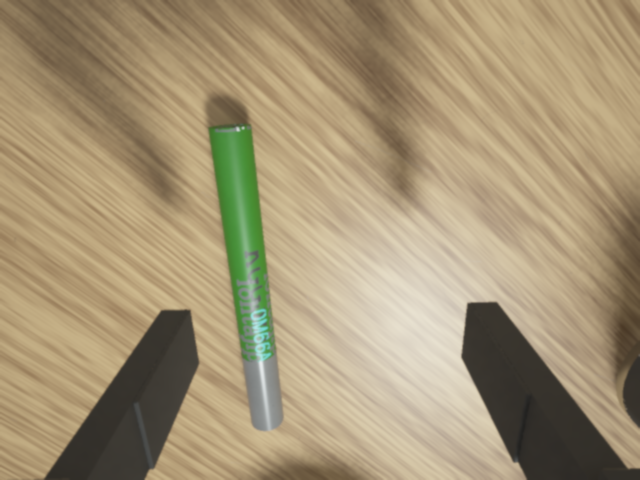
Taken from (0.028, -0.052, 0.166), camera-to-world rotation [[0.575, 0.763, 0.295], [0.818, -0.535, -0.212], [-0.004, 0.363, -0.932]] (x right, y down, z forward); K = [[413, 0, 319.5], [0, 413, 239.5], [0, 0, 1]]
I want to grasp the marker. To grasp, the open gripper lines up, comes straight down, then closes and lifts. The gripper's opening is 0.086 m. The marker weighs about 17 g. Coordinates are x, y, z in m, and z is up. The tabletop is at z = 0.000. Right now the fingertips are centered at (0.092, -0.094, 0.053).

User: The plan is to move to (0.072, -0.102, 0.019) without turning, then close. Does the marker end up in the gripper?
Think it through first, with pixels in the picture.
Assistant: Open fingertips: (172, 260) and (393, 254)
Their height above the table: 0.019 m
Way in: clear.
Between the pads: nothing. They close 0.003 m short of it.
Answer: No.
